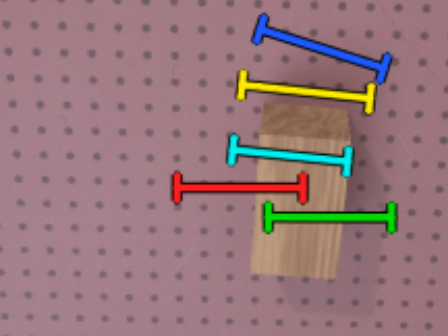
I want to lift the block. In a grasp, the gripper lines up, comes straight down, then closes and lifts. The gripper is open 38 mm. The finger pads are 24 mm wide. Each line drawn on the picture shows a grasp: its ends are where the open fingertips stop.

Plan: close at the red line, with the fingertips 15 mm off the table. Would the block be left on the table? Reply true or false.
true
